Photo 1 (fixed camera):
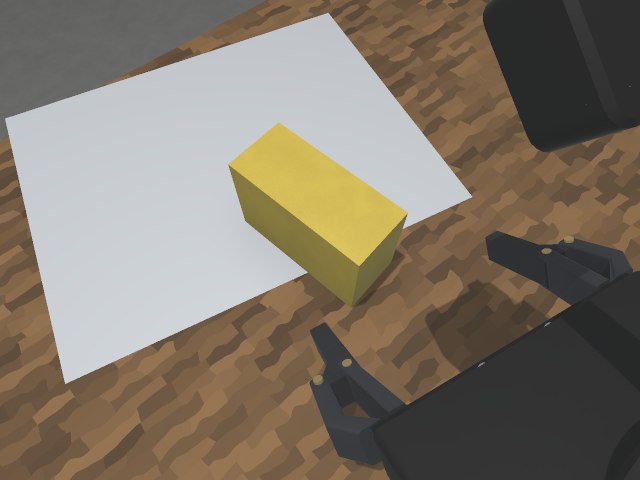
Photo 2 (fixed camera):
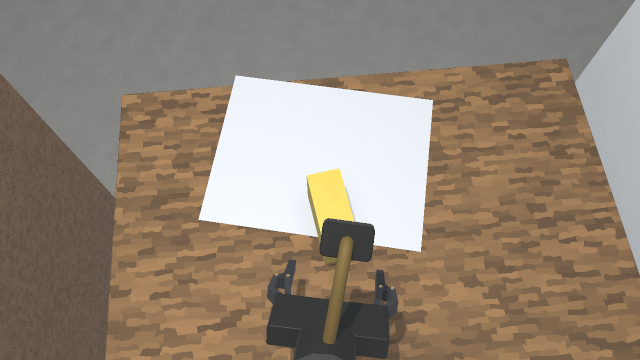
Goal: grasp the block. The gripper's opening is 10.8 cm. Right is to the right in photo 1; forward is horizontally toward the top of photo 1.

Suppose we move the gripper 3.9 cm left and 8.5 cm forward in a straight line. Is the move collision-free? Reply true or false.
true
